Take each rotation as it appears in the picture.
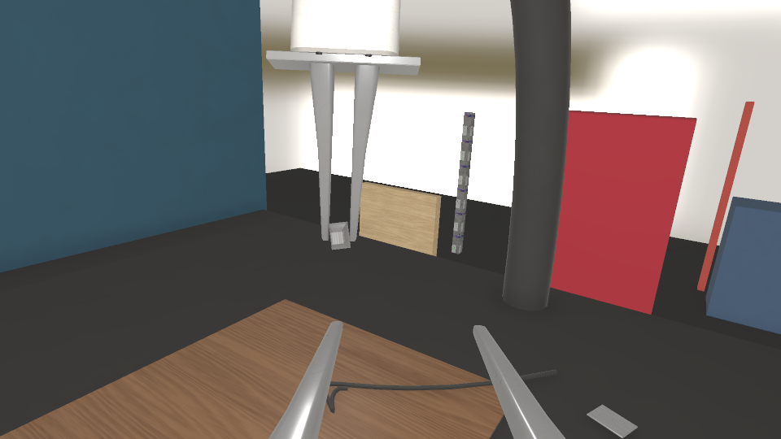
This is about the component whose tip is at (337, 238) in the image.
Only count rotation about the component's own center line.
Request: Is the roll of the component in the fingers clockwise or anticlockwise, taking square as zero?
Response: Anticlockwise
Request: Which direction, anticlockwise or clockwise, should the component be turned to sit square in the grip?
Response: Clockwise
